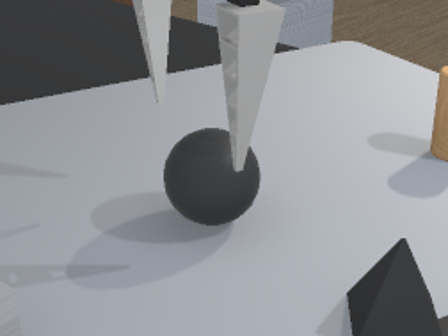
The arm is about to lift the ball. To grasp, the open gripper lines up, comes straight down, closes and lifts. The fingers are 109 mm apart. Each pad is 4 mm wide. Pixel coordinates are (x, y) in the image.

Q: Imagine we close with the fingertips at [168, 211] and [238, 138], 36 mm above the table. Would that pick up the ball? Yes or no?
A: Yes
